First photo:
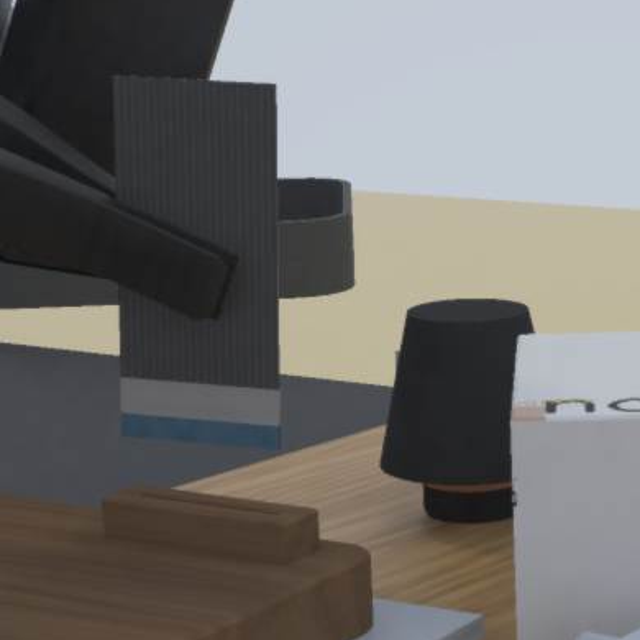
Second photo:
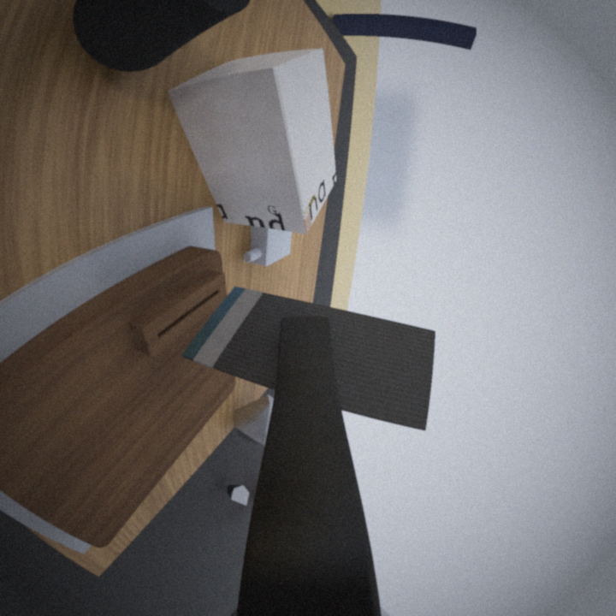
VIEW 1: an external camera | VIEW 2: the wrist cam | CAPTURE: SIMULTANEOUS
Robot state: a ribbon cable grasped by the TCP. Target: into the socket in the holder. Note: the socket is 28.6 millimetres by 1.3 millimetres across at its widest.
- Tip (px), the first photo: [200, 442]
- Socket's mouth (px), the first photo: [208, 503]
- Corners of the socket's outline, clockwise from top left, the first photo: [137, 494], [142, 492], [281, 511], [276, 514]
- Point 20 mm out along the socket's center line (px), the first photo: [200, 385]
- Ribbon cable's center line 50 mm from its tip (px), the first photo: [195, 139]
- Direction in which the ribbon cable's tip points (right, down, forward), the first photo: [-0.02, 0.97, 0.25]
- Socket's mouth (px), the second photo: [191, 311]
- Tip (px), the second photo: [210, 318]
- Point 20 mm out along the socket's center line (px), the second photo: [245, 329]
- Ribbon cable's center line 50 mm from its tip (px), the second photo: [393, 366]
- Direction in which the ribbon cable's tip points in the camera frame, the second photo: [-0.94, -0.22, 0.28]
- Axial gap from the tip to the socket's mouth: 9.7 mm
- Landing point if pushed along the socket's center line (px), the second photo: [185, 309]
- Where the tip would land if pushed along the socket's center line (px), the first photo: [204, 499]
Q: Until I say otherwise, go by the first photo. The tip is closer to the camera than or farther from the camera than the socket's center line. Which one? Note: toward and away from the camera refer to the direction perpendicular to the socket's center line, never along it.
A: Farther
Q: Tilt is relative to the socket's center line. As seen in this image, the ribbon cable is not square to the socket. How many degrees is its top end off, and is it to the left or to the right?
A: 2 degrees, to the right
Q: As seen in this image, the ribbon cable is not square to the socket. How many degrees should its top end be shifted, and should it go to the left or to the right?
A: 2 degrees, to the left
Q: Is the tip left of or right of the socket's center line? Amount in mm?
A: Left, 0.6 mm
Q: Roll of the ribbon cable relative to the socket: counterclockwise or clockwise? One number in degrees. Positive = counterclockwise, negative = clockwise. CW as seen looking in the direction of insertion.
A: 13
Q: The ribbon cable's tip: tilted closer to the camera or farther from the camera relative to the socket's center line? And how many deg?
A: 0 deg
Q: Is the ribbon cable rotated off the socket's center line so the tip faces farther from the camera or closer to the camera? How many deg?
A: 0 deg
